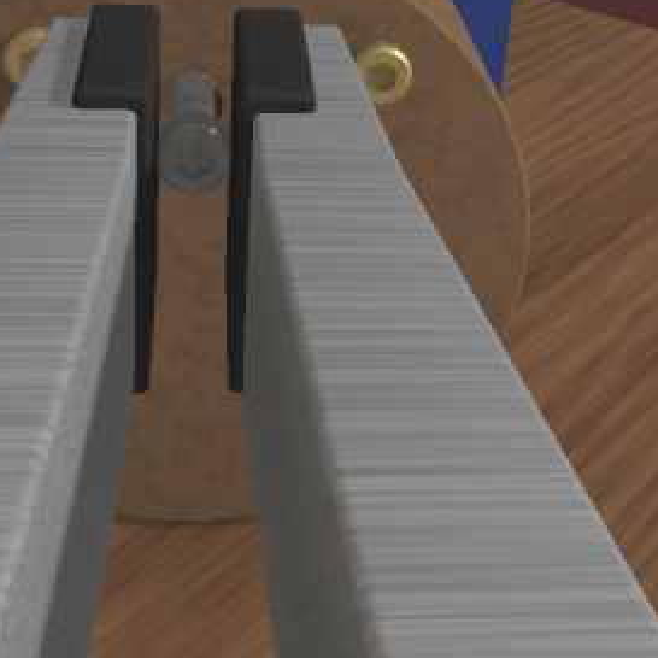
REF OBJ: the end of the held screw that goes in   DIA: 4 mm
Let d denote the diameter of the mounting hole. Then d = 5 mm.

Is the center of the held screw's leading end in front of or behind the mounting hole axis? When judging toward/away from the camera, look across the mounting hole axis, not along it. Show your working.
Leading end at [194, 91], mounting hole at [197, 106]
Gap along the axis ≈ 1.7 mm
Pushed straight in, it lands at [194, 84]
Its miss has a component of 21.7 px toward the viewer
Scale that way ≈ 9.39 px/mm
Offset = 21.7 / 9.39 = 2.3 mm
Final answer: in front

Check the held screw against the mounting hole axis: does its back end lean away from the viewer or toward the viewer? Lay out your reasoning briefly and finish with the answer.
If it were straight, the held screw would be seen about 23° from end-on
It's seen about 15° from end-on
Its back end leans 23 - 15 = 8° toward the viewer, so its leading end points away from the viewer
Final answer: toward

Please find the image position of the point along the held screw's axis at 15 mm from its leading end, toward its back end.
[194, 137]

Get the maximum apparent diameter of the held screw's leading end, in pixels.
42

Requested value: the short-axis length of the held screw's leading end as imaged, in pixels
39

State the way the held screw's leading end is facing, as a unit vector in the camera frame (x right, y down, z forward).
[-0.12, -0.25, 0.96]

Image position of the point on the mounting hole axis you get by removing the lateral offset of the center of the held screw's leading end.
[197, 113]

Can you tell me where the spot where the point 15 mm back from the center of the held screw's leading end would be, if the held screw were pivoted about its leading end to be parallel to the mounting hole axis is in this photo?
[192, 158]

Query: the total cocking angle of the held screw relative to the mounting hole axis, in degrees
7
